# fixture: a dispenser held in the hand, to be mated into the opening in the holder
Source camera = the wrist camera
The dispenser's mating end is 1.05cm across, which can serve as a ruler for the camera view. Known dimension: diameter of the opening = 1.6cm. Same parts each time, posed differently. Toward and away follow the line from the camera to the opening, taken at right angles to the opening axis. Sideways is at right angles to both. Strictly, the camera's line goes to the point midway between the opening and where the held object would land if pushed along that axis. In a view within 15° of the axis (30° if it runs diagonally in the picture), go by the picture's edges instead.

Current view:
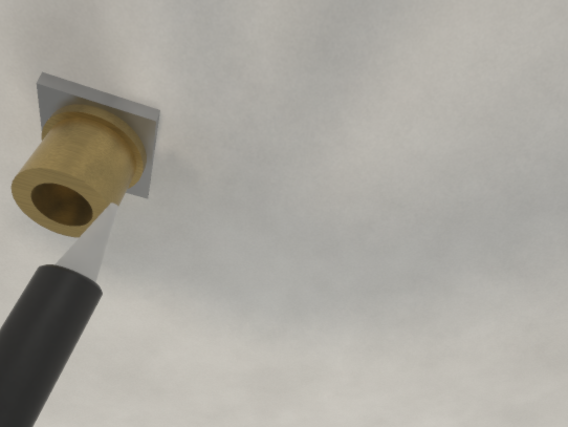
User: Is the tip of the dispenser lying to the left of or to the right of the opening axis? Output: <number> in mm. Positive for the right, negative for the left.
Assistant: 11.0

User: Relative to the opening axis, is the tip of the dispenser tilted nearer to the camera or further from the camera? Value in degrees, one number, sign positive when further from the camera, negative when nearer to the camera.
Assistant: -18

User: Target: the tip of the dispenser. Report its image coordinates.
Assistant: (114, 205)

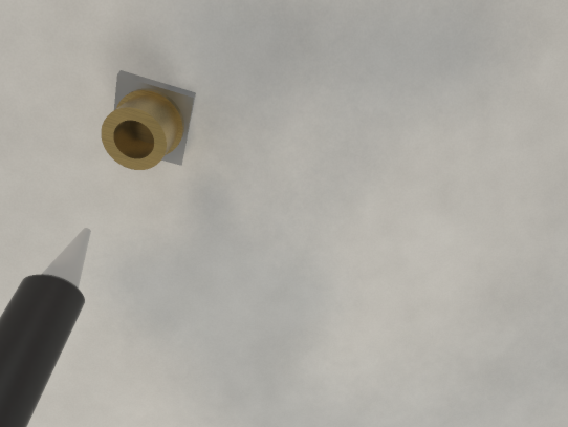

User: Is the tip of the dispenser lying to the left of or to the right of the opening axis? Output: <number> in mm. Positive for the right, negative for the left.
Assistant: 3.7

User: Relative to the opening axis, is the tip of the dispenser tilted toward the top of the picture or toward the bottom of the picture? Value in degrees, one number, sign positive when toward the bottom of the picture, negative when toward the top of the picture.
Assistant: -18

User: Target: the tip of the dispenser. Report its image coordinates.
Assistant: (87, 230)

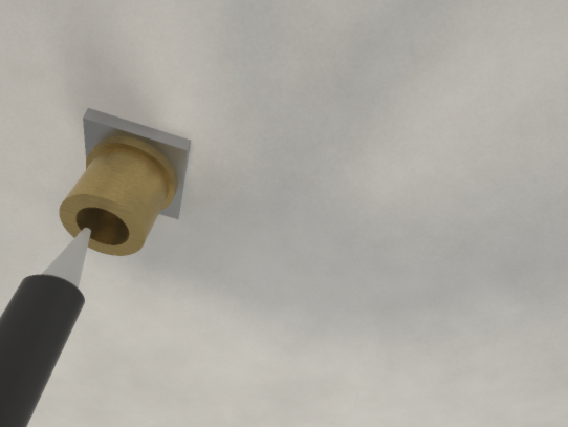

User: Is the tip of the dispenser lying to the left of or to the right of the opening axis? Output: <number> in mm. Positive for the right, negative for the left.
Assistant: -3.2

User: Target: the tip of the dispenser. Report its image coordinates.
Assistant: (87, 230)
